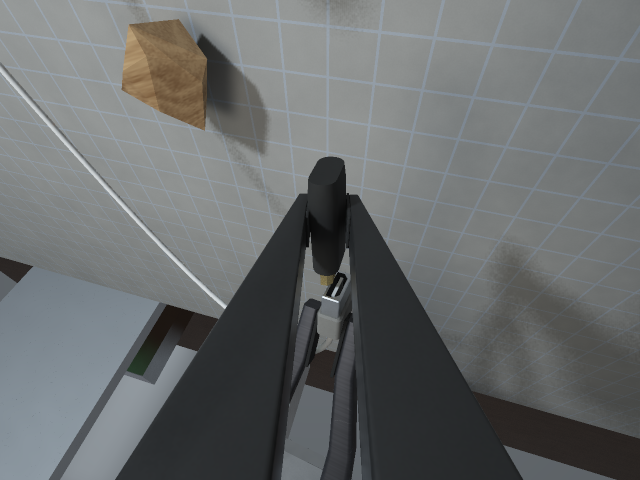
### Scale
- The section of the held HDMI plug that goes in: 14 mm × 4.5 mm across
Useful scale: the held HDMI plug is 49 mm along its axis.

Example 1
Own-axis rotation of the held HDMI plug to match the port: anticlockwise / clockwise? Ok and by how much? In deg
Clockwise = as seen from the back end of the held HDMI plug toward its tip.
clockwise, 7°
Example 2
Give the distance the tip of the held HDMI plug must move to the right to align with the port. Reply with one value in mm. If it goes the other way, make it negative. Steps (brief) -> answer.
Tip at (330, 273), port at (337, 285)
Gap along the axis ≈ 3.5 mm
Pushed straight in, it lands at (330, 279)
Its miss has a component of 8.0 px to the left
Scale that way ≈ 2.38 px/mm
Offset = 8.0 / 2.38 = 3.4 mm
So: 3.4
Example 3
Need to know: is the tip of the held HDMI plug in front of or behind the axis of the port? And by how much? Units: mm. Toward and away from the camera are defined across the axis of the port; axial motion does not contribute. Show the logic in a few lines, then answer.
Tip at (330, 273), port at (337, 285)
Gap along the axis ≈ 3.5 mm
Pushed straight in, it lands at (330, 279)
Its miss has a component of 4.7 px away from the viewer
Scale that way ≈ 1.72 px/mm
Offset = 4.7 / 1.72 = 2.7 mm
So: behind, 2.7 mm
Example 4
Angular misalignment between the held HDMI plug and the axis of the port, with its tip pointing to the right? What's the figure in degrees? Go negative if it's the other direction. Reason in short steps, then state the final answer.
Tip at (330, 273)
30 mm back along its center line: (328, 216)
If it were straight, that would be at (333, 214)
The difference has a component of 5.1 px to the left
At about 2.76 px/mm, that's 5.1 / 2.76 = 1.8 mm
Its back end leans asin(1.8 / 30) = 3° that way, so its tip points to the right
So: 3
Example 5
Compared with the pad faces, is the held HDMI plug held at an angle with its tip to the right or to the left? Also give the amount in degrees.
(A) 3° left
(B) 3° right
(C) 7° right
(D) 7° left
B
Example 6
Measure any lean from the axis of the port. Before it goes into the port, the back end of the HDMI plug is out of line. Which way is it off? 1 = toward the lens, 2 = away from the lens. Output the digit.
1
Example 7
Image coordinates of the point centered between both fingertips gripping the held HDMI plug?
(328, 207)
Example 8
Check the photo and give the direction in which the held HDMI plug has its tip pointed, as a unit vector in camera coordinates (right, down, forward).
[0.04, 0.75, 0.65]
